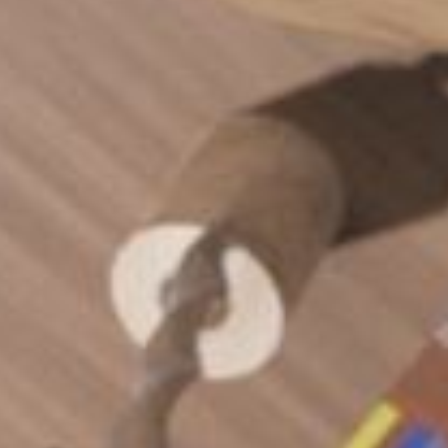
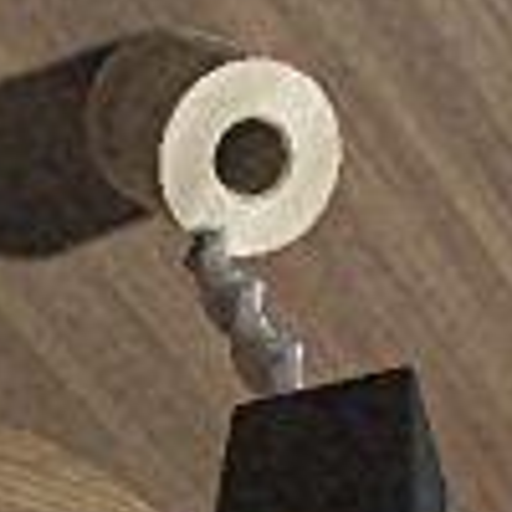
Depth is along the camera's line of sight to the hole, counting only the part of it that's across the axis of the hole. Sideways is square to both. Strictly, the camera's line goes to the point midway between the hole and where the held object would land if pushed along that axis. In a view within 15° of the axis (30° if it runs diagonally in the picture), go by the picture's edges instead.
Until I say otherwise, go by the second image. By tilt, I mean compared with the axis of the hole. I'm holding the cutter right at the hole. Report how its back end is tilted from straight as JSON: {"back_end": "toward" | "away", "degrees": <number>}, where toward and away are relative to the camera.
{"back_end": "toward", "degrees": 7}
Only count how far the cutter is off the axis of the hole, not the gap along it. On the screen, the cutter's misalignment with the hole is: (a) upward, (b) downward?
(b) downward
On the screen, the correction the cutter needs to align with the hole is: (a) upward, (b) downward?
(a) upward
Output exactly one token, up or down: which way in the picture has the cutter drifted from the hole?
down
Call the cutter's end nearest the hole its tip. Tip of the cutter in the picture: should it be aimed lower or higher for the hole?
lower
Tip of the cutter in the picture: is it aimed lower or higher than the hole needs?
higher
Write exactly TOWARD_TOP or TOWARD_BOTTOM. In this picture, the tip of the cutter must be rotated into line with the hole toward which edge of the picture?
TOWARD_BOTTOM
